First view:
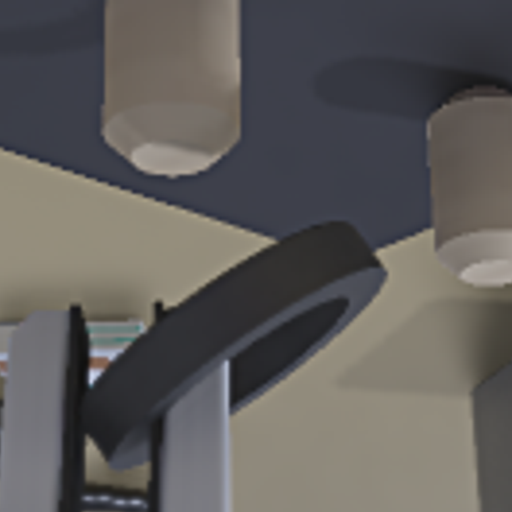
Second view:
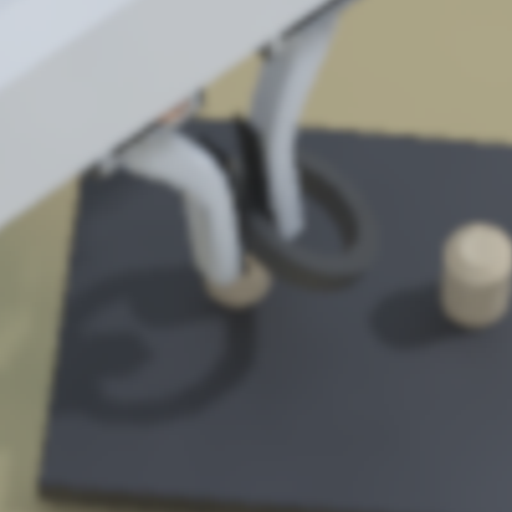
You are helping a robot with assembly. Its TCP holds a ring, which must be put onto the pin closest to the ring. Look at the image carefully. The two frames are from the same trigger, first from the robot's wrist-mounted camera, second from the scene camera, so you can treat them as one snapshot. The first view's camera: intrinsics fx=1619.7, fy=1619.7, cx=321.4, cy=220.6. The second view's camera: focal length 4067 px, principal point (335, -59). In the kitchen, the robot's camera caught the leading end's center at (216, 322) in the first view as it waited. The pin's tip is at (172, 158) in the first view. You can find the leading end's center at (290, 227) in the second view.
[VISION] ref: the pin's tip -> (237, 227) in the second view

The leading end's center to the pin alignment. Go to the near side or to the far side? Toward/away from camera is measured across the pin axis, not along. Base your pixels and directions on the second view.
far side
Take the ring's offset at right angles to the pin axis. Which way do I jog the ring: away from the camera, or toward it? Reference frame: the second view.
away
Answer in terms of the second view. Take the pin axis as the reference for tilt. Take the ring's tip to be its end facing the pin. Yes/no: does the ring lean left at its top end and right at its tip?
no
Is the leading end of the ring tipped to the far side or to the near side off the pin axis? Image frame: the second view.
near side
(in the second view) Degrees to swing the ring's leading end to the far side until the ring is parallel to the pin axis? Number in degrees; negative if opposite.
+18
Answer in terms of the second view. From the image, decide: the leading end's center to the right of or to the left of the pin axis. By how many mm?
7.0 mm right
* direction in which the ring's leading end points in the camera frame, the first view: [-0.58, -0.78, 0.22]
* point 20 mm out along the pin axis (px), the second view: (238, 151)
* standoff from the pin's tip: 8.5 mm
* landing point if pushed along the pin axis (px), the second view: (289, 259)
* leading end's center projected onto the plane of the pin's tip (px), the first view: (215, 206)
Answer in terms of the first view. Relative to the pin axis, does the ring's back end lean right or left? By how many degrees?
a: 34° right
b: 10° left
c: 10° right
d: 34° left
a
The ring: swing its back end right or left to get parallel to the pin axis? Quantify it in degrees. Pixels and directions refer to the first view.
34° left
